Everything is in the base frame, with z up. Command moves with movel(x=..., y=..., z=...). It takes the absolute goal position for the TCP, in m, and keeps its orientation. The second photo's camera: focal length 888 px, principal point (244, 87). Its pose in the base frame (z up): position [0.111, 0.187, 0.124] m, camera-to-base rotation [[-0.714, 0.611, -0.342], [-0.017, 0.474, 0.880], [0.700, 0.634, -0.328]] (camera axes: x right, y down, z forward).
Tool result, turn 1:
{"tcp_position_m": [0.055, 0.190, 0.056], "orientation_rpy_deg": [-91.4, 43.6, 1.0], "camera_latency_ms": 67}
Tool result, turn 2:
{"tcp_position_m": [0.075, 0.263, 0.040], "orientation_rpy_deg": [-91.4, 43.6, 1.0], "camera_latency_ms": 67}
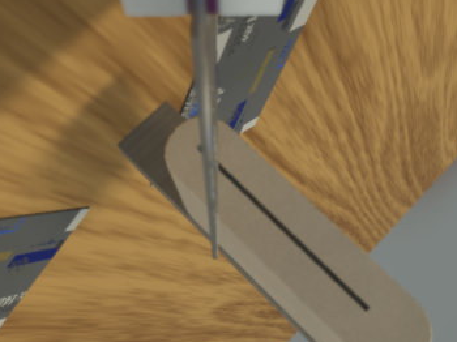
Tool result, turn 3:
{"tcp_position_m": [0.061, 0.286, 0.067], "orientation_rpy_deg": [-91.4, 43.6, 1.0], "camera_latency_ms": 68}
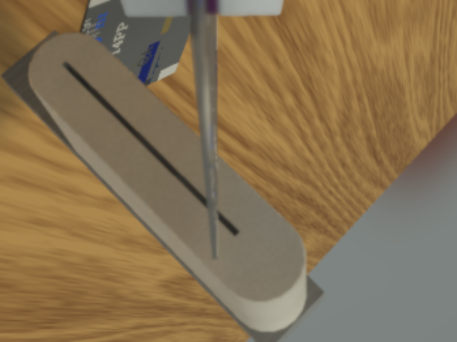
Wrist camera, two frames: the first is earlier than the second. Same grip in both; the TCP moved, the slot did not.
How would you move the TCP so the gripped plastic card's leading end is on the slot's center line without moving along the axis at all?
movel(x=0.072, y=0.287, z=0.058)
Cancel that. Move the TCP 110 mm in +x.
movel(x=0.171, y=0.286, z=0.067)
